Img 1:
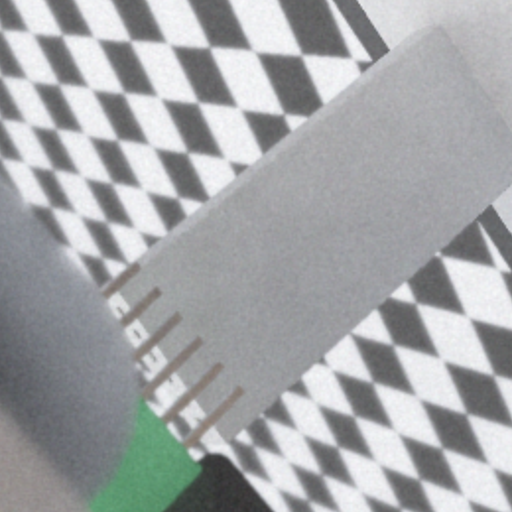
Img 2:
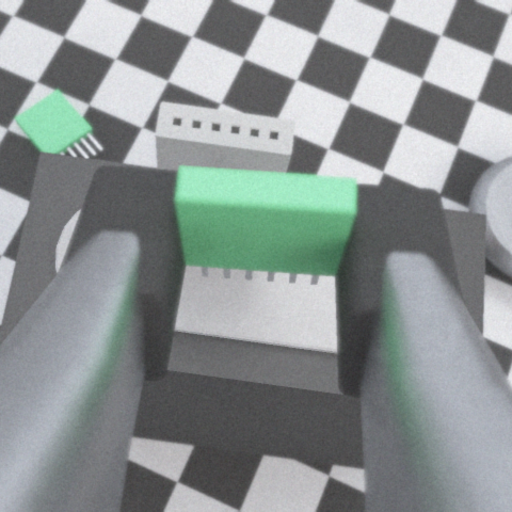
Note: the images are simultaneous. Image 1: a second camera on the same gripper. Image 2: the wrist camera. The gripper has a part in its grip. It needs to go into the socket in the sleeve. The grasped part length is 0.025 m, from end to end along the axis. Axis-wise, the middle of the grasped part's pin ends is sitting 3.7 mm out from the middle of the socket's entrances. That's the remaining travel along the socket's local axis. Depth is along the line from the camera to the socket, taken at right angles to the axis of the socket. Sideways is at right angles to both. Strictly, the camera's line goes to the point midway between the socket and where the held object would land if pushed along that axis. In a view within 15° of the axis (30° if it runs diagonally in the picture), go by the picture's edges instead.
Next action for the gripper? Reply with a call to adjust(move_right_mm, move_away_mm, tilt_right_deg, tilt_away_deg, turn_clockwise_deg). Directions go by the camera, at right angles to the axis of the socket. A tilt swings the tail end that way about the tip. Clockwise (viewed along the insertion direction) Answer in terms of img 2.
adjust(-7.4, 20.7, 4, 0, 3)
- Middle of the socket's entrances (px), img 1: (160, 368)
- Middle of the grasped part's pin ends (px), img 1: (188, 327)
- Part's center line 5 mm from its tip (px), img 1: (144, 370)
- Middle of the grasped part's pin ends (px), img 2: (259, 277)
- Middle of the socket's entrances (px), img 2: (225, 128)
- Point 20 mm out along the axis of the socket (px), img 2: (235, 39)
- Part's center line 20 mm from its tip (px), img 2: (264, 208)
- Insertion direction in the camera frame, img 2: [-0.06, 0.34, 0.94]
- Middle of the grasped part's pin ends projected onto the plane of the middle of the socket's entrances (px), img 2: (256, 287)
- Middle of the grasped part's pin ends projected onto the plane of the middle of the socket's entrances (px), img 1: (222, 298)
